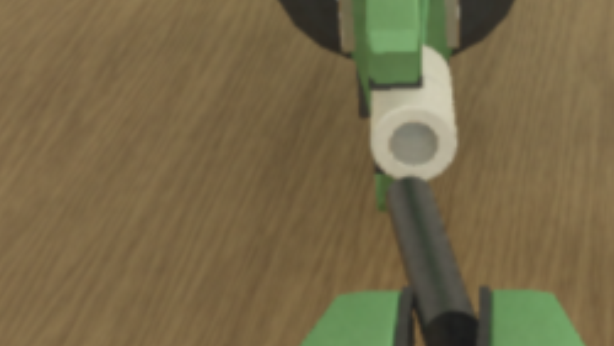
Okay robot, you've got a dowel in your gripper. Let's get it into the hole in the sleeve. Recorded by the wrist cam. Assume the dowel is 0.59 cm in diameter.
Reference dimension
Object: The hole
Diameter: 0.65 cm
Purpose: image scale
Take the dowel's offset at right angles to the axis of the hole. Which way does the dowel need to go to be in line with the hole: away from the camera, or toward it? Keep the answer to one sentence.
It needs to go away from the camera.
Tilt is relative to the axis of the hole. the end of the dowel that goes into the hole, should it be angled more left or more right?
right
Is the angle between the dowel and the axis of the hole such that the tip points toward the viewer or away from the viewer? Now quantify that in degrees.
4 degrees away
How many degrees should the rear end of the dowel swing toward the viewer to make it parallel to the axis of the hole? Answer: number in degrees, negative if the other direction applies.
-4
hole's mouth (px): (413, 145)
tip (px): (409, 198)
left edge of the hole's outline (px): (389, 145)
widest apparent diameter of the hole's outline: 49 px
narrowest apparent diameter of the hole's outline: 44 px
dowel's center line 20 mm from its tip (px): (431, 270)
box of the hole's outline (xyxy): [389, 122, 438, 166]
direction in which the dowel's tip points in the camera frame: [-0.19, -0.41, 0.89]
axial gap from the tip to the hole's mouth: 24.1 mm
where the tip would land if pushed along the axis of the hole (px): (406, 115)
